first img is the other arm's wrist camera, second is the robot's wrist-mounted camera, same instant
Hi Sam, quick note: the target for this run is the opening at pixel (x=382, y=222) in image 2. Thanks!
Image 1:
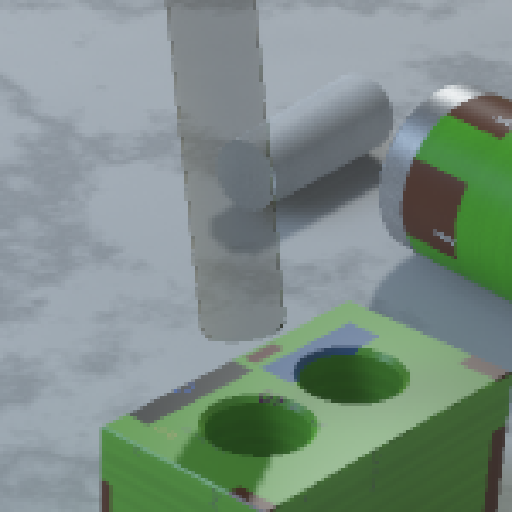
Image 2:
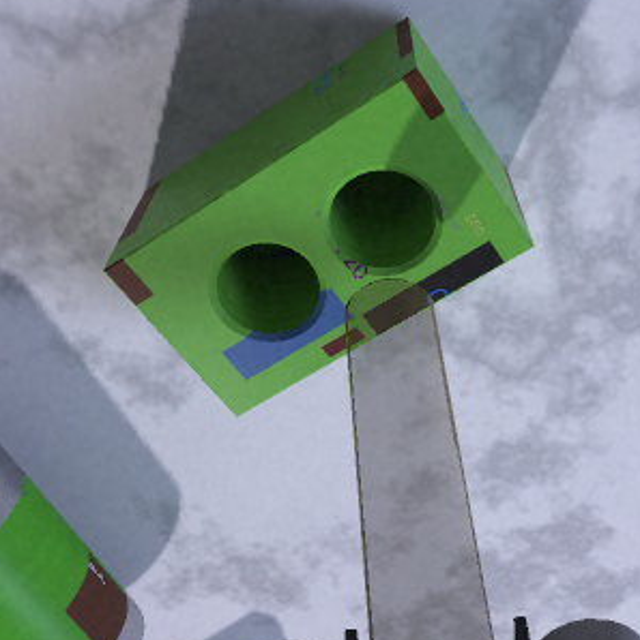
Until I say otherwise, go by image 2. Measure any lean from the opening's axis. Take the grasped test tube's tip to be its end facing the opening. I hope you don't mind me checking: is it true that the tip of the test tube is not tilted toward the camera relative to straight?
No

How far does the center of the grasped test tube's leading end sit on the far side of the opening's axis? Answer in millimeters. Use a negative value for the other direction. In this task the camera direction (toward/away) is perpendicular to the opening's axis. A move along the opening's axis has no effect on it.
8.1

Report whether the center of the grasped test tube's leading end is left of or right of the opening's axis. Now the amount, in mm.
0.4 mm right

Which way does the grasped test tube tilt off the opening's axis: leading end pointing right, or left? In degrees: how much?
4° left

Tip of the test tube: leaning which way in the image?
Left
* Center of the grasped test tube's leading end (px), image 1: (243, 330)
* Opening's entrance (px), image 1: (258, 424)
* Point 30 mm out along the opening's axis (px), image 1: (265, 246)
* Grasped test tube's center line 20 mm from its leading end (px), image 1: (230, 201)
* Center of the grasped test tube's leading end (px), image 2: (388, 308)
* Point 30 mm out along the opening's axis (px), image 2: (386, 324)
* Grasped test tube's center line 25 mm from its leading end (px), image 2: (406, 446)
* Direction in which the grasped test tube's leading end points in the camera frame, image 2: [-0.09, -0.66, 0.74]
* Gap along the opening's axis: 11.9 mm
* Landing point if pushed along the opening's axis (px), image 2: (387, 270)
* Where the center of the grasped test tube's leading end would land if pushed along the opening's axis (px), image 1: (240, 398)

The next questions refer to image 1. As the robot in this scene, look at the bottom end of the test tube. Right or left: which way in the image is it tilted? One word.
right
